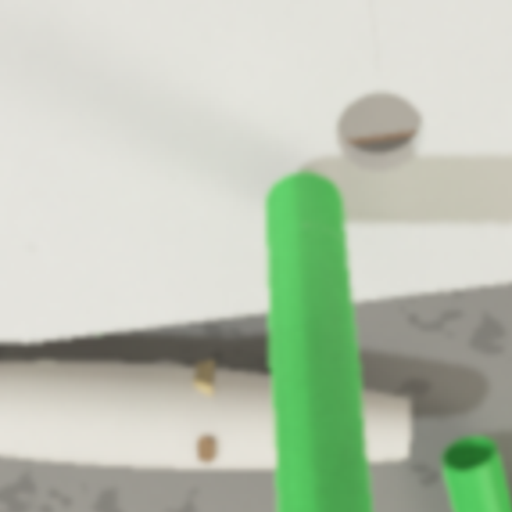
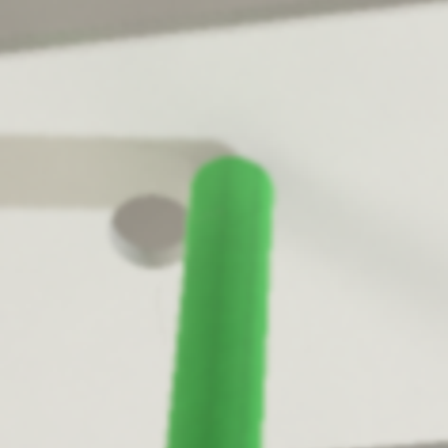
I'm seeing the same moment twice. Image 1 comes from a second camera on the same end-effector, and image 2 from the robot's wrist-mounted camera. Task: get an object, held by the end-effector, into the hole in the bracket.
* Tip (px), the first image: (304, 206)
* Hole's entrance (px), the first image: (380, 132)
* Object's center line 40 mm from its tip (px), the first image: (324, 502)
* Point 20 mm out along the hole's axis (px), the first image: (386, 263)
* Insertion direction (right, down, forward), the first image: [-0.02, -0.78, 0.63]
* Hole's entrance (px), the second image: (152, 232)
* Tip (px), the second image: (232, 192)
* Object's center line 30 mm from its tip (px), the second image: (216, 411)
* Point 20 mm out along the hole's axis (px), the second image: (146, 370)
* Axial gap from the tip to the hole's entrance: 0.0026 m
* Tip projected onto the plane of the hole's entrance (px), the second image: (232, 176)
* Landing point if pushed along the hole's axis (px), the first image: (304, 190)
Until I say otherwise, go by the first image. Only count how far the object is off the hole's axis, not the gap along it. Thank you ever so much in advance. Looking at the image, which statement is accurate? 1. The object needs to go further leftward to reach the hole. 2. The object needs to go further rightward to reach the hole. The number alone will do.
2
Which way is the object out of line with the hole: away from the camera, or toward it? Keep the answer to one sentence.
It is out of line away from the camera.
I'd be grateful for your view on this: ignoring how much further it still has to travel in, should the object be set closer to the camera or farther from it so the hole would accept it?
closer
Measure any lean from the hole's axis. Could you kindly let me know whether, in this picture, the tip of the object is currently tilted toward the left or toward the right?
The tip is tilted toward the left.
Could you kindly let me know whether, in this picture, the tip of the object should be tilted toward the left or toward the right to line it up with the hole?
The tip should be tilted toward the right.
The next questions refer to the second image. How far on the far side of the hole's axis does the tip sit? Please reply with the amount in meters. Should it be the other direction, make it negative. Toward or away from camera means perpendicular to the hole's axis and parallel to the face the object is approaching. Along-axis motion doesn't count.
-0.0065
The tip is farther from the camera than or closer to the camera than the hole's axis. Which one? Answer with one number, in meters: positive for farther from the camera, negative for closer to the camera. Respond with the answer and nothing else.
-0.0065
